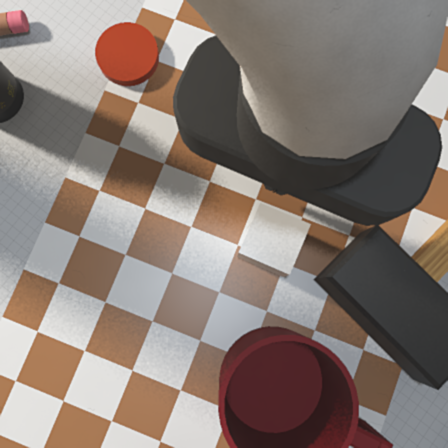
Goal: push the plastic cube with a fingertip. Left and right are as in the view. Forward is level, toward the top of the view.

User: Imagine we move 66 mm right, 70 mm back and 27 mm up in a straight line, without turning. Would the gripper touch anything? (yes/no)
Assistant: yes
